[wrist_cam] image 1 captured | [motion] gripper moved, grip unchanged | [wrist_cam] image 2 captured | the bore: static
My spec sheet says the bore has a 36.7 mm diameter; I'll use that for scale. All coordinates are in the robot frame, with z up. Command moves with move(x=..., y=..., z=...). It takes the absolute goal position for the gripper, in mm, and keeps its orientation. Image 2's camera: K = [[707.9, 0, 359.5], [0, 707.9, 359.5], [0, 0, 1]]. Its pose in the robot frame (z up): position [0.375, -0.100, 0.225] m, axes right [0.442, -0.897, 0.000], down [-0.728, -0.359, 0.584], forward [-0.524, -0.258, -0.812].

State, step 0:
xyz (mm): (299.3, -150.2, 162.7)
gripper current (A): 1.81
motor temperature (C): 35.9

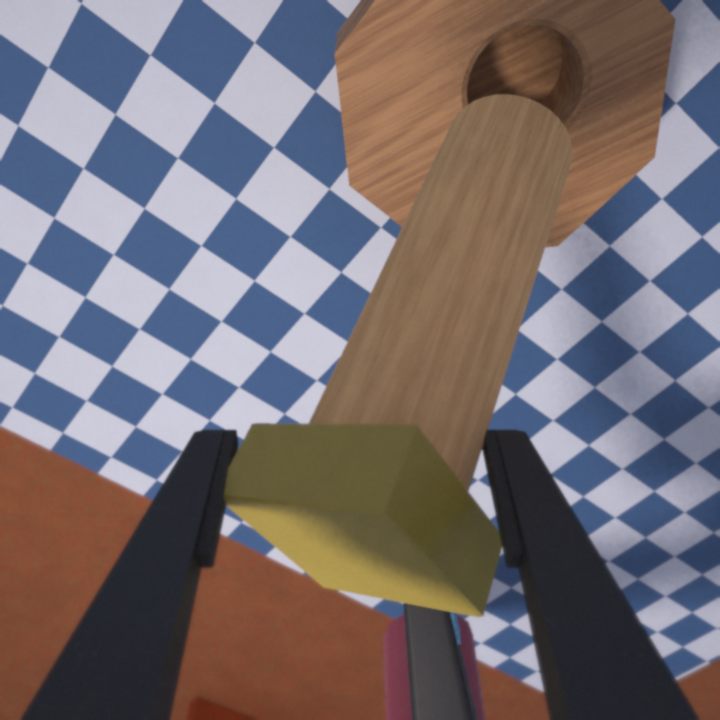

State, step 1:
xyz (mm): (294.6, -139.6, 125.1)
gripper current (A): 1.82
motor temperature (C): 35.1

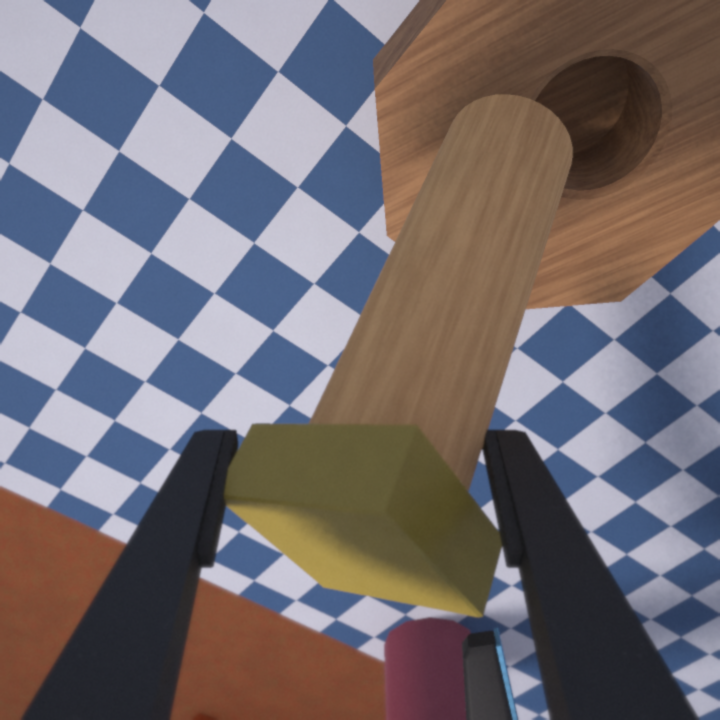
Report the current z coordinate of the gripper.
125.1
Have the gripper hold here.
move(x=294.6, y=-139.6, z=125.1)
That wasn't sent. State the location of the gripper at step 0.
(299.3, -150.2, 162.7)
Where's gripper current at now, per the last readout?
1.82 A
